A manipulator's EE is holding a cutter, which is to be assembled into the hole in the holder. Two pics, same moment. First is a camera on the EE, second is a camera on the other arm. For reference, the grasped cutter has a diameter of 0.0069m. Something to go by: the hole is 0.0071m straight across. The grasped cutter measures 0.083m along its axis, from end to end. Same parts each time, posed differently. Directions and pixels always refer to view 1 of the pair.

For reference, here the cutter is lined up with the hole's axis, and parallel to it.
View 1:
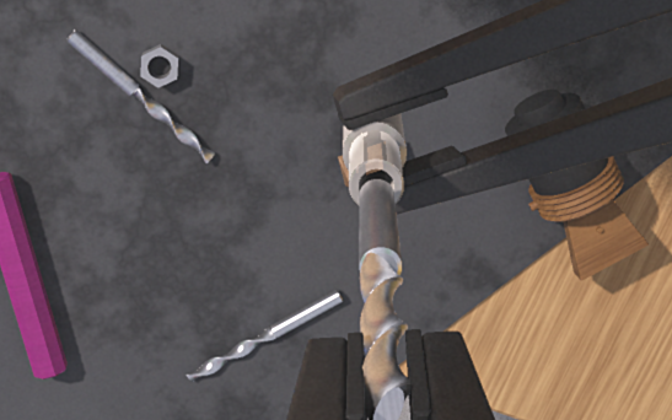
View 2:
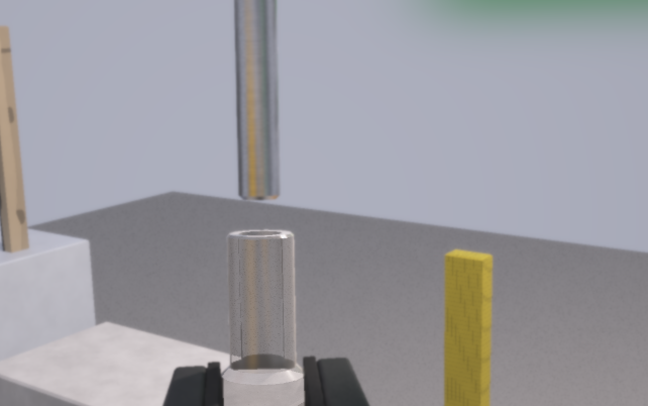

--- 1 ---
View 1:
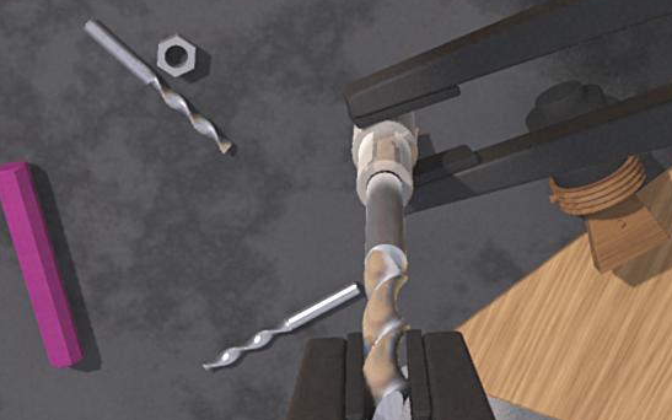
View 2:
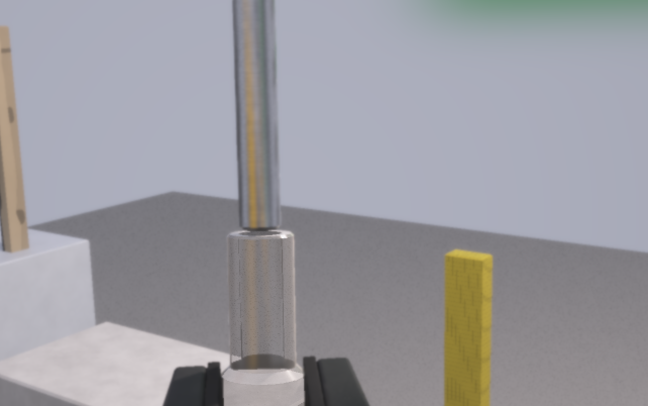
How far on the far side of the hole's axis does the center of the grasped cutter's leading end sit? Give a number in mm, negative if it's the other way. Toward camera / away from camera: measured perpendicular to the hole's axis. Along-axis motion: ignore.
0.0
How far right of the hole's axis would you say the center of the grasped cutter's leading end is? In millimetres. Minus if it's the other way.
0.0
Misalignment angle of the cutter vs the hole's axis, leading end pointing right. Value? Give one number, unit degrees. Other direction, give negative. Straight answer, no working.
0
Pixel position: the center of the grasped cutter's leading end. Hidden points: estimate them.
[384, 188]
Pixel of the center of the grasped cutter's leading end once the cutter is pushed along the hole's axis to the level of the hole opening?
[384, 187]

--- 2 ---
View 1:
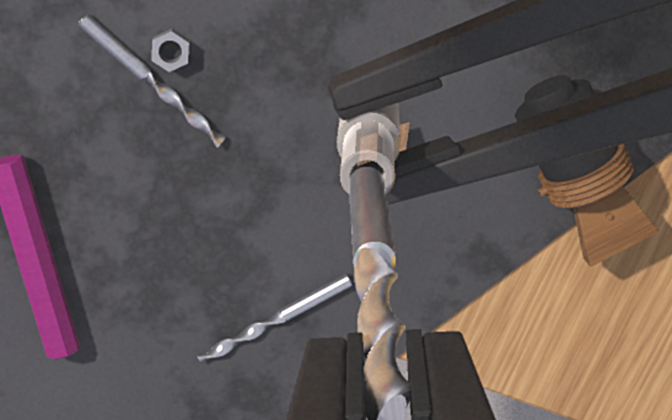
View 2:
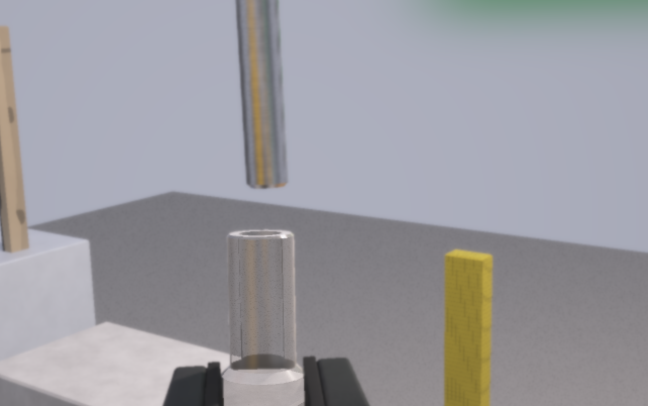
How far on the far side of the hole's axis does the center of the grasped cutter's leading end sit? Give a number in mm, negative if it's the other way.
-1.4
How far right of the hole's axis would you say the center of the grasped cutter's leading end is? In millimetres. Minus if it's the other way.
-0.1
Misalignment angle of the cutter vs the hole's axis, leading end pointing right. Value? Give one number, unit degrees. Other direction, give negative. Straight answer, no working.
-3
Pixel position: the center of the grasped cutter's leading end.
[366, 182]
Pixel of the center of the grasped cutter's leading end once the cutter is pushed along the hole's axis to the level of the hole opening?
[366, 170]
